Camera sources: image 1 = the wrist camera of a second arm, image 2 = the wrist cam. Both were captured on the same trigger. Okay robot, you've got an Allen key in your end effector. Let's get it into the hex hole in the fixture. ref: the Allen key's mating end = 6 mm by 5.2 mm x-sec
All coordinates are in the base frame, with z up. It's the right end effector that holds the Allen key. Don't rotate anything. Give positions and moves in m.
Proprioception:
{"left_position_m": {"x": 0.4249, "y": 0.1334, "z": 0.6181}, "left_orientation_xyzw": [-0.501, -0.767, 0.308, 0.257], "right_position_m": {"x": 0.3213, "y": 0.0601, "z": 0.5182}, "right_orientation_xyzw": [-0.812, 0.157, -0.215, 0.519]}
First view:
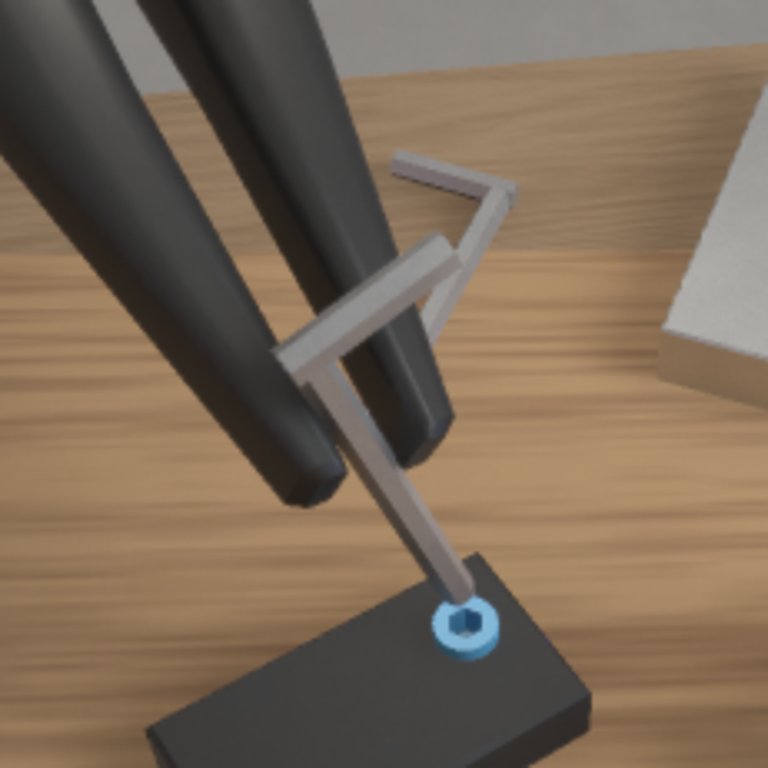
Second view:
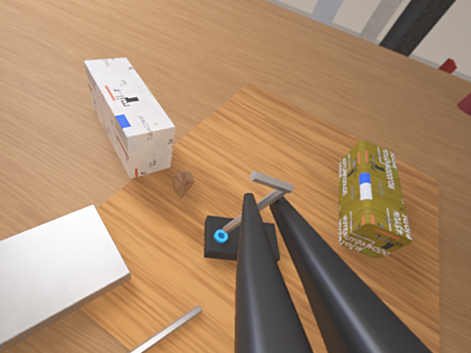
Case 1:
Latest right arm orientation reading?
[-0.812, 0.157, -0.215, 0.519]

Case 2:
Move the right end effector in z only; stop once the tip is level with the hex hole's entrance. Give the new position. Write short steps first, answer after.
Now at {"x": 0.3213, "y": 0.0601, "z": 0.5182}
Move by {"x": 0.0000, "y": 0.0000, "z": -0.0097}
x: 0.3213 + 0.0000 = 0.3213
y: 0.0601 + 0.0000 = 0.0601
z: 0.5182 - 0.0097 = 0.5085
=> {"x": 0.3213, "y": 0.0601, "z": 0.5085}
